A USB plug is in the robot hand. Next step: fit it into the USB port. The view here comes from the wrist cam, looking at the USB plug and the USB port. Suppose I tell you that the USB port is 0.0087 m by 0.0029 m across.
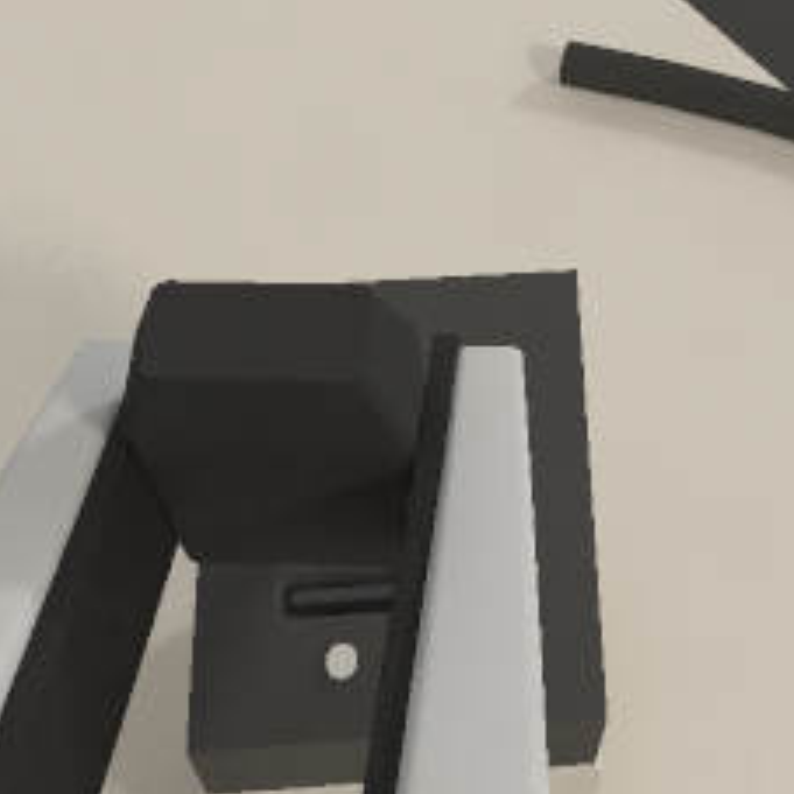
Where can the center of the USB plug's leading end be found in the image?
x=325, y=547
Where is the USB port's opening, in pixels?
x=342, y=590
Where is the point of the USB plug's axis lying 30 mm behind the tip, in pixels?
x=268, y=368
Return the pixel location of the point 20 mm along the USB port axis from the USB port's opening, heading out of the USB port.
x=328, y=496
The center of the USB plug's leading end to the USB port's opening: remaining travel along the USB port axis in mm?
Can't tell exactly from nearly end-on: roughly 3 to 18 mm. A side view would help.
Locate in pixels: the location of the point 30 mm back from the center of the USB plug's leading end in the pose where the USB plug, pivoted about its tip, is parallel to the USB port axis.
x=295, y=373
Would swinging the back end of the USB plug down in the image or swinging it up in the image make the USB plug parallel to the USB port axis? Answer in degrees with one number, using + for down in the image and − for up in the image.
0.4
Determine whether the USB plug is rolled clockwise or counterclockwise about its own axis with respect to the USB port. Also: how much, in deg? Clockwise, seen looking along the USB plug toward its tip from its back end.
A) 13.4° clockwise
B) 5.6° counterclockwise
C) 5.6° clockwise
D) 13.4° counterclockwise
C
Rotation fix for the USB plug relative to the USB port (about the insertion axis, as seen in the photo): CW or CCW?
CCW
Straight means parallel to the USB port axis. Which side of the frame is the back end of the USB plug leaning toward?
Left
